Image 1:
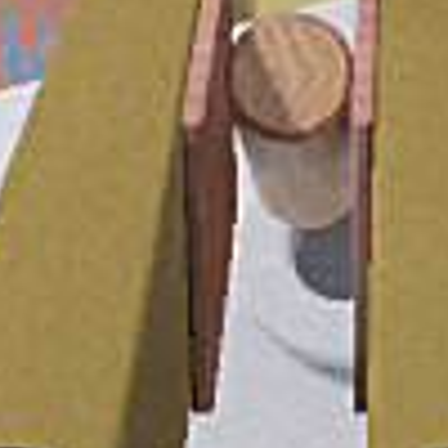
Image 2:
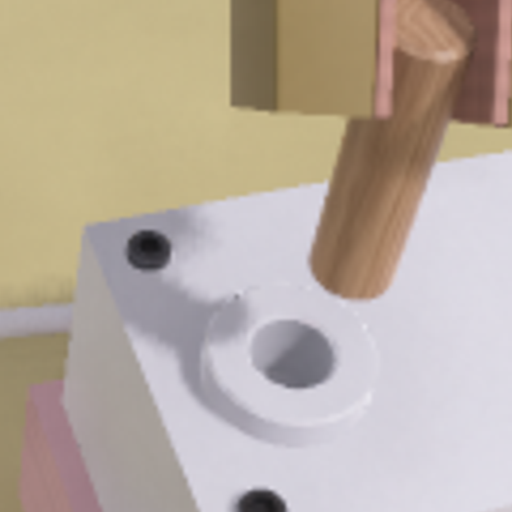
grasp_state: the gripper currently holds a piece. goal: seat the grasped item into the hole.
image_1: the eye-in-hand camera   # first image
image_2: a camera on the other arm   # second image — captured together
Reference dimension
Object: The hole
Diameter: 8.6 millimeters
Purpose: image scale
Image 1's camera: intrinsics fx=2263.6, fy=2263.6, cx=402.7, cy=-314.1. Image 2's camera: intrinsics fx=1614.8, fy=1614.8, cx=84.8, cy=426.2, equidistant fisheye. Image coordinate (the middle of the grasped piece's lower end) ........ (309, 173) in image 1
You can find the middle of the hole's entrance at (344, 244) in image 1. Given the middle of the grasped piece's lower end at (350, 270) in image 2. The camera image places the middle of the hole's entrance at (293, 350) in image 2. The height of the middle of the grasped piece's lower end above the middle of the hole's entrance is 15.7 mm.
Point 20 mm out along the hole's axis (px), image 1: (337, 197)
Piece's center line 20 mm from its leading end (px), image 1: (297, 112)
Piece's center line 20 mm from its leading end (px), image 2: (399, 115)
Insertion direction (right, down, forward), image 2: [-0.08, 0.56, 0.82]
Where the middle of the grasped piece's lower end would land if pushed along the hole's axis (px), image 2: (317, 371)
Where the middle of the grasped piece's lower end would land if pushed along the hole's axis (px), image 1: (316, 212)
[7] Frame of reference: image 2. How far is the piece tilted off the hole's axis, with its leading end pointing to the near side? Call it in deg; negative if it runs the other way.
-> 0
